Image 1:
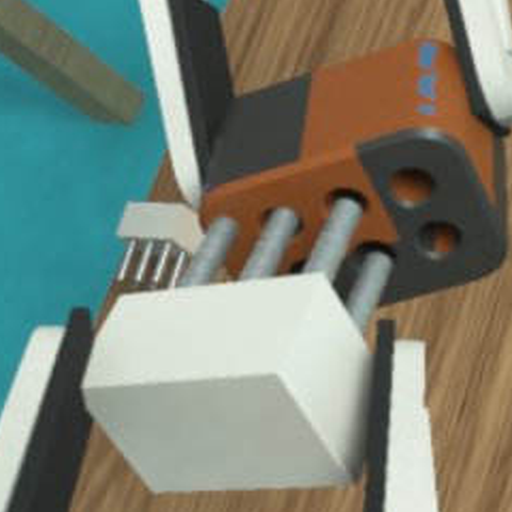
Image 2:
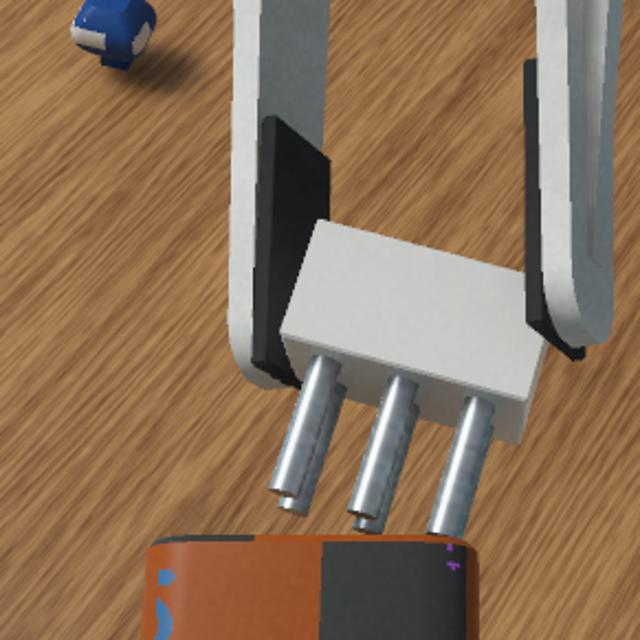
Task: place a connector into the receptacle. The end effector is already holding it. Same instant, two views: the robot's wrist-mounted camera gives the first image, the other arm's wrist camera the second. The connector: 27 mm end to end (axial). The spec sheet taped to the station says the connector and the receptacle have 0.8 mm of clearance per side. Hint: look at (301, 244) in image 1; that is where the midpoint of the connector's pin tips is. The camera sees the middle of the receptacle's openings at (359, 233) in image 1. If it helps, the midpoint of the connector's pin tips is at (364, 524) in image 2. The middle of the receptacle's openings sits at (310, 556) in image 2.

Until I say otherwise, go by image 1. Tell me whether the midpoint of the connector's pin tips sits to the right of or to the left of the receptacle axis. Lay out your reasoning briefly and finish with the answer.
Leading end at (301, 244), receptacle at (359, 233)
Gap along the axis ≈ 2.7 mm
Pushed straight in, it lands at (303, 228)
Its miss has a component of 56.1 px to the left
Scale that way ≈ 8.89 px/mm
Offset = 56.1 / 8.89 = 6.3 mm
Answer: Left
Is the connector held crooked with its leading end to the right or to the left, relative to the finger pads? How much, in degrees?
Right, 14 deg
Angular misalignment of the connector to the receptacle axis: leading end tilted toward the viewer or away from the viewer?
Toward
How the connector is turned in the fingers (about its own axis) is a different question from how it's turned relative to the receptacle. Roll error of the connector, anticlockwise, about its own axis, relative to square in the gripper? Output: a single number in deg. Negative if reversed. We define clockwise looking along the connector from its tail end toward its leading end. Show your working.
Across its leading end, its midline runs from (234, 252) to (372, 235)
Square in the fingers, that would run from (224, 226) to (379, 261)
So it's rolled about 26° anticlockwise
Answer: 26
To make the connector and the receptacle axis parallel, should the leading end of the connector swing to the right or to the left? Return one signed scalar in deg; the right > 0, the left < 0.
-13
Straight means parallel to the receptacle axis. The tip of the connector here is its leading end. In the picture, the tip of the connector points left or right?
right
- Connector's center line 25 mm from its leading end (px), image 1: (218, 419)
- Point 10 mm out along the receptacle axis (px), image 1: (353, 293)
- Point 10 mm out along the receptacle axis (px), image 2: (314, 460)
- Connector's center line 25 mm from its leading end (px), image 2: (434, 298)
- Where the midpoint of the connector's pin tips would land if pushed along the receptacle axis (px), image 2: (364, 550)
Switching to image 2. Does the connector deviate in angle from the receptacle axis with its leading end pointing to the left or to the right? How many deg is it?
Left, 15 deg
